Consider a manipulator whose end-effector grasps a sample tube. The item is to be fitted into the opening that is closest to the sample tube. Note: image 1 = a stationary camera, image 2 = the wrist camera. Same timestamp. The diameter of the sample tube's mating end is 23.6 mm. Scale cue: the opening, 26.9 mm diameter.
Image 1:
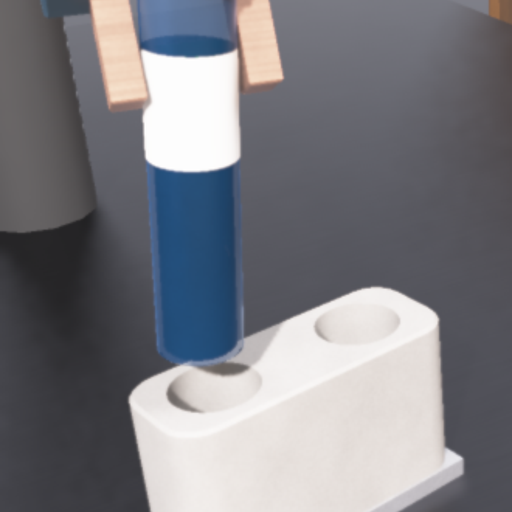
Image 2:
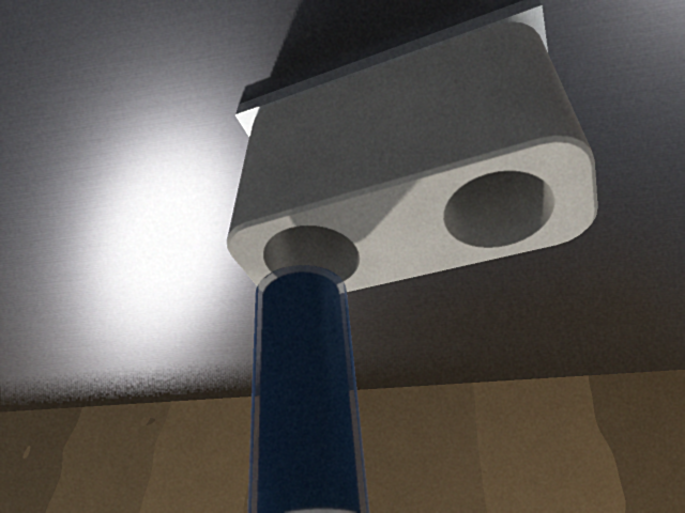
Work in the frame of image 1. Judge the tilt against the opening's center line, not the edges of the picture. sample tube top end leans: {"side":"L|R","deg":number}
{"side":"R","deg":6}
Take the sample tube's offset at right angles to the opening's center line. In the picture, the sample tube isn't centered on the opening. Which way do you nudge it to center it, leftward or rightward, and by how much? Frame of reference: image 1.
Rightward, 2.0 mm
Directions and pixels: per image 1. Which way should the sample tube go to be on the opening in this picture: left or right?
right
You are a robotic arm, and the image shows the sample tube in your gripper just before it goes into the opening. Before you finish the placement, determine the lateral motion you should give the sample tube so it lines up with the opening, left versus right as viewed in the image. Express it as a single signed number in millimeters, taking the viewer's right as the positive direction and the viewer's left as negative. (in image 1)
+2.0 mm
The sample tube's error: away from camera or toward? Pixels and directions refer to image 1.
Away from the camera.
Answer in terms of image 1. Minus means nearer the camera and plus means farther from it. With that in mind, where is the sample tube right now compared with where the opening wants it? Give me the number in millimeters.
+1.3 mm
